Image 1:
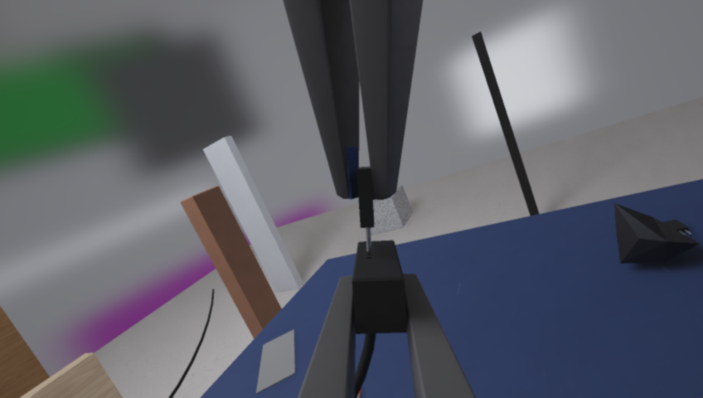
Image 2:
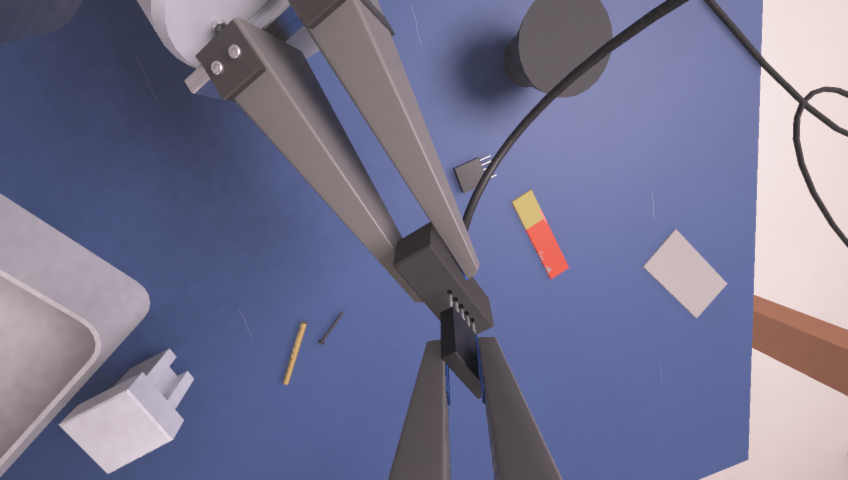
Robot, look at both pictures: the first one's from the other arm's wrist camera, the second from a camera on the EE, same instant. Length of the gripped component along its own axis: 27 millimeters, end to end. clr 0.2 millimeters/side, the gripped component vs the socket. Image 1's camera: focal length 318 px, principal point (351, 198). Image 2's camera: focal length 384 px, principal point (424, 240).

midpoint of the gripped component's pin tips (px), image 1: (369, 245)
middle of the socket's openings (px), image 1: (370, 251)
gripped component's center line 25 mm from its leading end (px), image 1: (364, 173)
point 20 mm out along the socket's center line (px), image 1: (366, 194)
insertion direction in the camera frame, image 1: [0.07, 0.99, 0.13]
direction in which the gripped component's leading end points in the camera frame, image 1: [0.07, 0.99, 0.13]
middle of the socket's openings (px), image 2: (460, 306)
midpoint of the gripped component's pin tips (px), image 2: (461, 310)
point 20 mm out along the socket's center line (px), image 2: (464, 351)
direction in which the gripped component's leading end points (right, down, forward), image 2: [0.03, -0.49, 0.87]
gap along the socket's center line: 2.2 mm
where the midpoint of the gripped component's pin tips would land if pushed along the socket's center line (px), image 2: (460, 306)
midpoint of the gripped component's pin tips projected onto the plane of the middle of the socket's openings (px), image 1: (369, 251)
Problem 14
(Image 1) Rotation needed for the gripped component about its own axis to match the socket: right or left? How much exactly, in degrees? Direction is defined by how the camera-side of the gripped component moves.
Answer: 0.0°
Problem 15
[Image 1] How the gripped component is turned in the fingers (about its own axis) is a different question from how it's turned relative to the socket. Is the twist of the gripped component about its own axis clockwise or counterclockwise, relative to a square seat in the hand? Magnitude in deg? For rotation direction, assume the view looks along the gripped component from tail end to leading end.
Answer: counterclockwise, 28.2°
